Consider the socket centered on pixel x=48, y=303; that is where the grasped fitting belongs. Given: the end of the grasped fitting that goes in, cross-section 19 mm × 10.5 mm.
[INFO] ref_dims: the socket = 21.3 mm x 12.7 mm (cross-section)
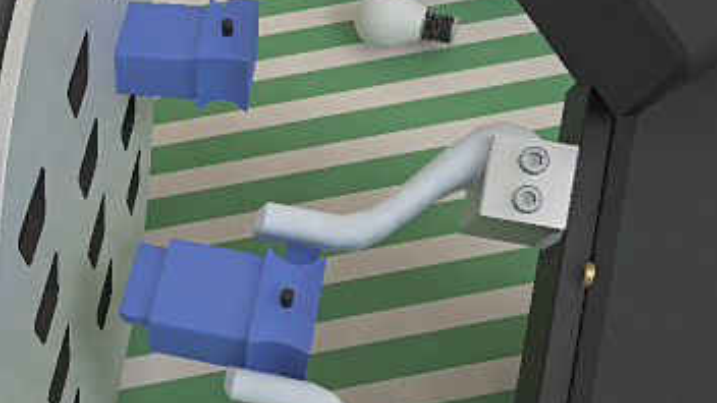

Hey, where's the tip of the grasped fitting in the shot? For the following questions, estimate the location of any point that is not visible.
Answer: (129, 288)
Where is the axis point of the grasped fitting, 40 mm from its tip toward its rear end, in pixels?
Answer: (311, 324)
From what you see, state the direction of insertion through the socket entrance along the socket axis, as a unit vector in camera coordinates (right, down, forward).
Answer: [-0.97, -0.10, 0.21]
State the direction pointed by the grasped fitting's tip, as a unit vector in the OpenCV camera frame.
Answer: [-0.96, -0.18, 0.19]
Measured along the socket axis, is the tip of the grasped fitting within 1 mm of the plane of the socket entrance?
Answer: no
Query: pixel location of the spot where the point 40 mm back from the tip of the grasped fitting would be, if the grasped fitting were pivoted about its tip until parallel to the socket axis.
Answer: (313, 309)
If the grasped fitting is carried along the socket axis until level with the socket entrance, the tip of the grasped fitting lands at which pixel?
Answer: (61, 280)
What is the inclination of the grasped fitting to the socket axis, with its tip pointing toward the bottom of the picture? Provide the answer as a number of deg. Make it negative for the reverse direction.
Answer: -4.5
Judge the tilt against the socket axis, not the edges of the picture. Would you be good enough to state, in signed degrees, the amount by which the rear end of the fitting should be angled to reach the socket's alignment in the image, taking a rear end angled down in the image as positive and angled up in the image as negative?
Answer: -4.5°
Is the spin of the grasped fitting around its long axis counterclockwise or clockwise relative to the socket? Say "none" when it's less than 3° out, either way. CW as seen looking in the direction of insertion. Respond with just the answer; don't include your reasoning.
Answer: counterclockwise
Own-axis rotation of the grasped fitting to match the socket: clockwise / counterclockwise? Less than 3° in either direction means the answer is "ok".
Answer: clockwise
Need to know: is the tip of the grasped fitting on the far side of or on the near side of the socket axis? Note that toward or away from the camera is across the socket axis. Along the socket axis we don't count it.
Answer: far side
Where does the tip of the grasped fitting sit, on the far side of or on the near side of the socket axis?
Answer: far side
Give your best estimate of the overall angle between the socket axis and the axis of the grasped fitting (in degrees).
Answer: 4.6°
